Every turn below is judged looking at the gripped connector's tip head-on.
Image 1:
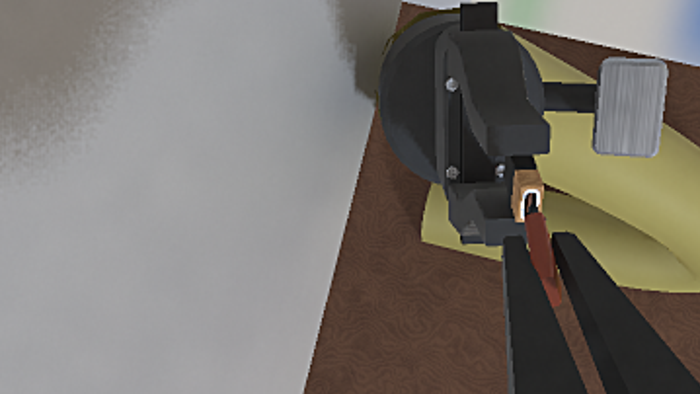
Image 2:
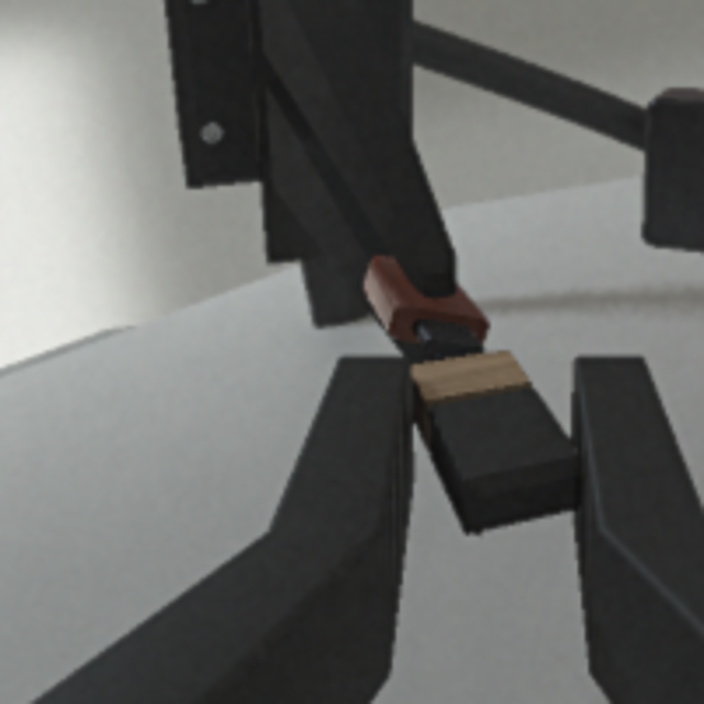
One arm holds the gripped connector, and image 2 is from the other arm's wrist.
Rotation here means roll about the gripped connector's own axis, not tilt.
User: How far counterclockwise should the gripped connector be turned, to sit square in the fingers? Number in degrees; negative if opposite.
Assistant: 18.8
